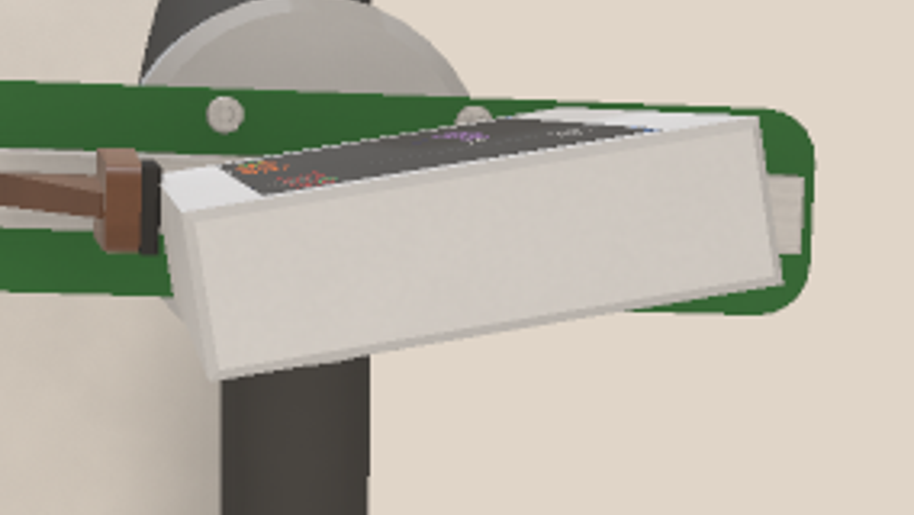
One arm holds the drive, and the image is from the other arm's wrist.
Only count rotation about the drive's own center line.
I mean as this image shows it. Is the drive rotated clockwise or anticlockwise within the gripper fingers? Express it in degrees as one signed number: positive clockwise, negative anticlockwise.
-11

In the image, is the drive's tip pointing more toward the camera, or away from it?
Toward
